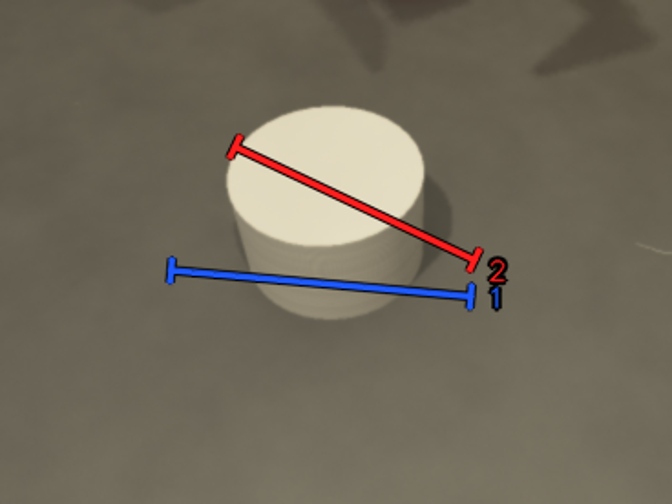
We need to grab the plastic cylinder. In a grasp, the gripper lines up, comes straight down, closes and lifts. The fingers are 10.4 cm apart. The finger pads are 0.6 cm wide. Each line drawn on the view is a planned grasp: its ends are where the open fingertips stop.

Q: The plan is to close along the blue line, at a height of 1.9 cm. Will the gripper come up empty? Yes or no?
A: Yes
